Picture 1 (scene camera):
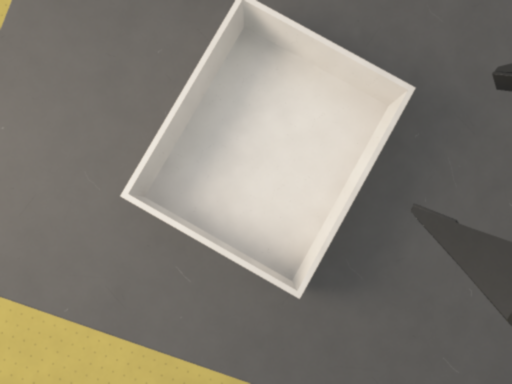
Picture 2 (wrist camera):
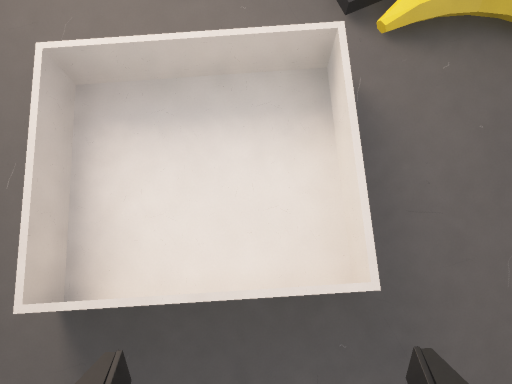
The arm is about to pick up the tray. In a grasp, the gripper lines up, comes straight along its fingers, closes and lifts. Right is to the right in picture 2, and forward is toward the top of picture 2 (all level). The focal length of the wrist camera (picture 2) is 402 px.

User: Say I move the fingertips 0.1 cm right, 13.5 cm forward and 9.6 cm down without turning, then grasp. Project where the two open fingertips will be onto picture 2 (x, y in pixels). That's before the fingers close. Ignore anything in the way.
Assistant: (201, 93) and (333, 89)

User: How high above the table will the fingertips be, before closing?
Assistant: 2.3 cm

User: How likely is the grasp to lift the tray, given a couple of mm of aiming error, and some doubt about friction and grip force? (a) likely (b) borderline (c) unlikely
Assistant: c
